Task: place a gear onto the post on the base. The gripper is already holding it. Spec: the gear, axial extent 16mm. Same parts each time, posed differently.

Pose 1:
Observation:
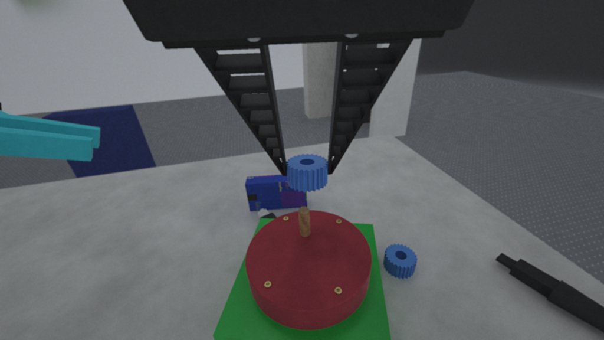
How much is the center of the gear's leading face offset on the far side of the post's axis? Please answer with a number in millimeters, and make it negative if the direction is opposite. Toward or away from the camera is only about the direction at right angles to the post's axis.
0

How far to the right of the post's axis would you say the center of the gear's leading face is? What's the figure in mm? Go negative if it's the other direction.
4

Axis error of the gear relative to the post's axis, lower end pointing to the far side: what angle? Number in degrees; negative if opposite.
-4

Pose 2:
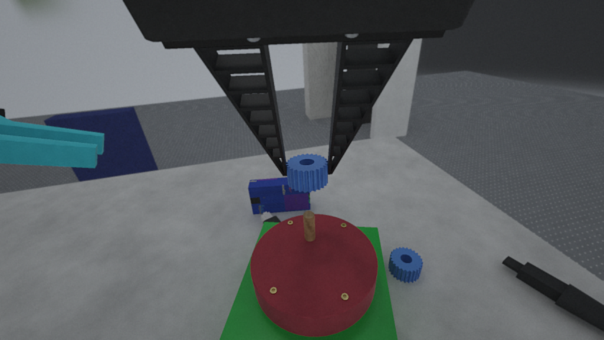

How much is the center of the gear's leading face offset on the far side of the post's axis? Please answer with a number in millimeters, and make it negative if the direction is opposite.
4

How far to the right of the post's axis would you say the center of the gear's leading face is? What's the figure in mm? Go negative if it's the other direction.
1

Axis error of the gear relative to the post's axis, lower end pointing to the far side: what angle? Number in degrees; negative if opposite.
-3

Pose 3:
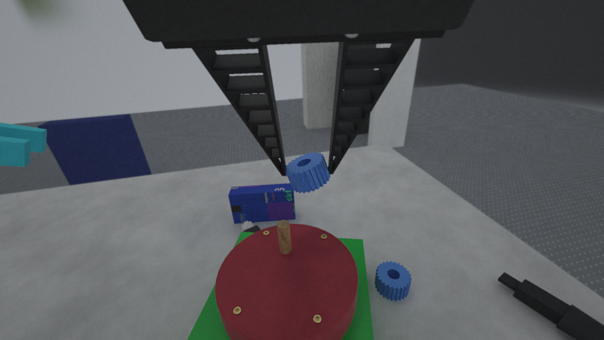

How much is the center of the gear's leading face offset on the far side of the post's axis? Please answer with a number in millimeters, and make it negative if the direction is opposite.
19

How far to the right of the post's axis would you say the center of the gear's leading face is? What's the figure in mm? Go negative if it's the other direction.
22

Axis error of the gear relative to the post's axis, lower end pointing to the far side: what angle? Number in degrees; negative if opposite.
-2

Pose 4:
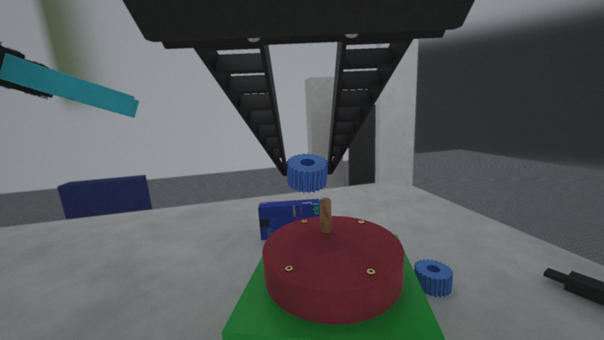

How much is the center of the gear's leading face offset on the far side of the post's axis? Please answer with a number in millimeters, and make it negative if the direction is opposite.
-1

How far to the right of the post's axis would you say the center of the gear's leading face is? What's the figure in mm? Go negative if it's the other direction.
-13

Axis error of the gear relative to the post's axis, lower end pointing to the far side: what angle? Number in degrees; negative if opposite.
17
